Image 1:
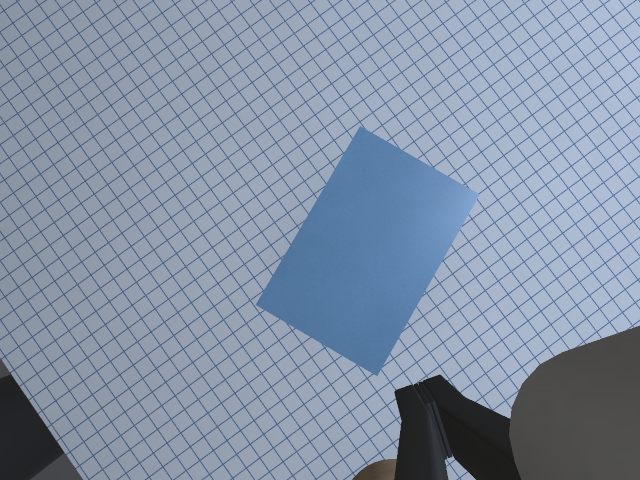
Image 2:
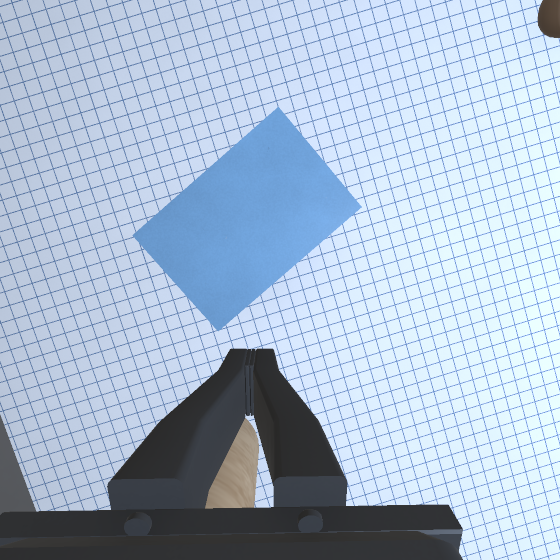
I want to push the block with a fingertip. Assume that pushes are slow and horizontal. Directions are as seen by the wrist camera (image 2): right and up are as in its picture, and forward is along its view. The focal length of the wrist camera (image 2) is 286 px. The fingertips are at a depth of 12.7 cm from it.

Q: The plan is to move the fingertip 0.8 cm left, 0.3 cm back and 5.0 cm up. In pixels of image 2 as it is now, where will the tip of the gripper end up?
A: (233, 259)

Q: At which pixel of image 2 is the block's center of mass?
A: (252, 229)

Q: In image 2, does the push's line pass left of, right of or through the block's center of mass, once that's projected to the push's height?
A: Left of it

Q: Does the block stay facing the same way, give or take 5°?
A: No
